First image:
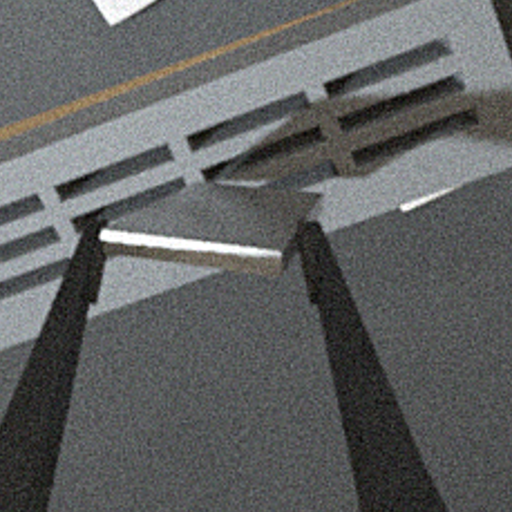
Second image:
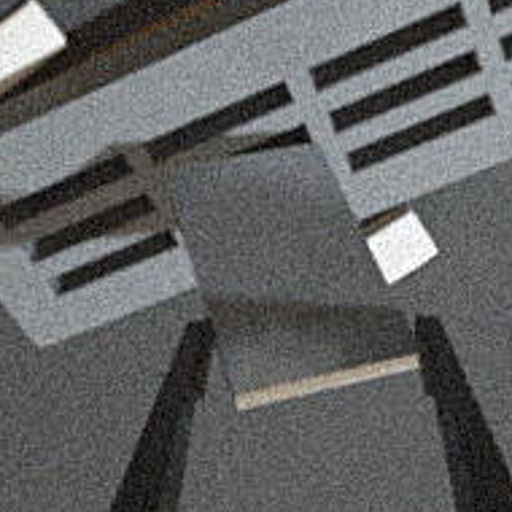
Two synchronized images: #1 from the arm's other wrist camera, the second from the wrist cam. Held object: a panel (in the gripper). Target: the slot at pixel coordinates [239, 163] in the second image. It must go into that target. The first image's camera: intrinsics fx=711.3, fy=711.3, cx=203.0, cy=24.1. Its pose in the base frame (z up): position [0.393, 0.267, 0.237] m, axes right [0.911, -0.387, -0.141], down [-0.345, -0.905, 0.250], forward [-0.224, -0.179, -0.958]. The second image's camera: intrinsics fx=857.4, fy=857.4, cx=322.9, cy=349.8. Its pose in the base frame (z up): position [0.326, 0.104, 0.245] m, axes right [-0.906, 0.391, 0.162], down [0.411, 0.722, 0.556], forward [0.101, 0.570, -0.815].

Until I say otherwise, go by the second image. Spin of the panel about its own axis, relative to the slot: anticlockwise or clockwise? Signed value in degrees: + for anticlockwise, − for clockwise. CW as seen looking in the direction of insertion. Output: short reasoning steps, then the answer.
Across its tip, its midline runs from (164,176) to (318,149)
Matched to the slot, that would run from (173,199) to (313,126)
So it's rolled about 23° clockwise
So: -23

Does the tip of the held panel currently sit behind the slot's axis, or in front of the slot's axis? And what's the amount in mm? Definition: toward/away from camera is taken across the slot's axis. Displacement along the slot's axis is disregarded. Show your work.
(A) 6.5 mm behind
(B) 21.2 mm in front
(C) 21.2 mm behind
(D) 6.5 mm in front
The second image: tip at (243,162), slot at (239,163)
The first image: tip at (258,195), slot at (262,156)
Let g be the gap along the axis, d the offset away from the second image's camera, and s the offset to the right in the second image
s ≈ 1.0 mm
In the second image it looks -0.3 mm out along the axis: 0.42 g + 0.91 d = -0.3
In the first image it looks 10.8 mm out along the axis: 0.39 g - 0.9 d - 0.2 s = 10.8
Solving: g = 13.3 mm, d = -6.5 mm
So: D

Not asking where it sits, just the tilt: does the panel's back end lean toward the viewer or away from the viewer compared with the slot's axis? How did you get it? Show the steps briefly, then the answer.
Tip at (243,162)
50 mm back along its center line: (305,318)
If it were straight, that would be at (239,274)
The difference has a component of 49.8 px away from the viewer
At about 4.28 px/mm, that's 49.8 / 4.28 = 11.6 mm
Its back end leans asin(11.6 / 50) = 13° that way, so its tip points toward the viewer
So: away

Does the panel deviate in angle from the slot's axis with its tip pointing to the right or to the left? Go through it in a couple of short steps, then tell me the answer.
Tip at (243,162)
50 mm back along its center line: (305,318)
If it were straight, that would be at (239,274)
The difference has a component of 70.0 px to the right
At about 5.1 px/mm, that's 70.0 / 5.1 = 13.7 mm
Its back end leans asin(13.7 / 50) = 16° that way, so its tip points to the left
So: left

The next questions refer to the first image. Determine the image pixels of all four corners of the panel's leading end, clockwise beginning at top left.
(196,181), (324,193), (324,210), (196,197)

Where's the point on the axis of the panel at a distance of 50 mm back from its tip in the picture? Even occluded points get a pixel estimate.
(210,234)

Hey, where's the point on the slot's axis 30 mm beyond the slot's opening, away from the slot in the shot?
(267,201)

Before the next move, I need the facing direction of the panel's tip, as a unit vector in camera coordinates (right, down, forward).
[0.29, 0.06, 0.96]

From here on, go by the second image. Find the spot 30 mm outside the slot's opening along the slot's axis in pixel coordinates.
(236,220)

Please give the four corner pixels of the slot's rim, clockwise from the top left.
(166,183), (303,123), (313,143), (177,202)

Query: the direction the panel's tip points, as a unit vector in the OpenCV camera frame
[-0.31, -0.76, 0.58]

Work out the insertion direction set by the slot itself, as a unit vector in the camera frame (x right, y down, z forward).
[-0.06, -0.60, 0.80]

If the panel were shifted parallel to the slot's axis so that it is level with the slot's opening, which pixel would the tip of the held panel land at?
(243,140)

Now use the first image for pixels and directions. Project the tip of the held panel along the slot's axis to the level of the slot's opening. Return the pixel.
(257,175)

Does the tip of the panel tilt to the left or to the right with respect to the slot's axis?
right

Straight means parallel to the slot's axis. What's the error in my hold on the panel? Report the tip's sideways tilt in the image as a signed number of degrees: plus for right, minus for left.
13°

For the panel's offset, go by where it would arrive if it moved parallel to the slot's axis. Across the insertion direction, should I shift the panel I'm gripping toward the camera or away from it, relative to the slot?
I should shift it toward the camera.

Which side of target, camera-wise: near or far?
Far.
